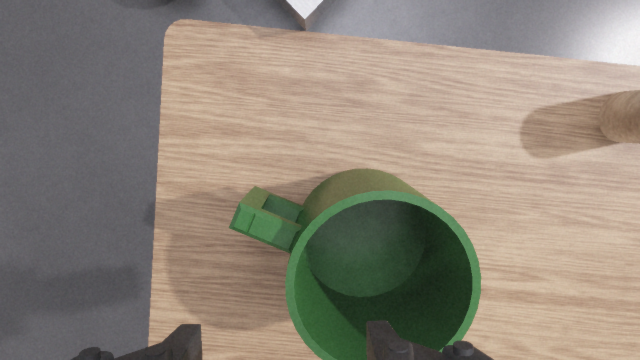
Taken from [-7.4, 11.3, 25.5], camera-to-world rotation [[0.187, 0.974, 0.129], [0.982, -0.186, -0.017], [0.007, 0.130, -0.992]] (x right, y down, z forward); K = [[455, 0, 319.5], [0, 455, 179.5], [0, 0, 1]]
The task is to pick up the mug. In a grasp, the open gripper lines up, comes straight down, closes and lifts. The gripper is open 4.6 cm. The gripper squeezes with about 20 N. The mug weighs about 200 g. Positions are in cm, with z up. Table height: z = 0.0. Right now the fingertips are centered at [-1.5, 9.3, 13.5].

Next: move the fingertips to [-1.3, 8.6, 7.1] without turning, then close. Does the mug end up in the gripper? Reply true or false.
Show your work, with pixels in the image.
Open fingertips: [224, 278] and [334, 276]
Their height above the table: 7.1 cm
Way in: clear.
The fingers overlap it by 1.1 cm from their tips.
Width at the pads: 0.4 cm
Once gripped, the pads press on it head-on.
Weight: about 200 g
Center of mass: [358, 248], 3.1 cm horizontally from the middle of where it's gripped
The pads can hold that.
Answer: true
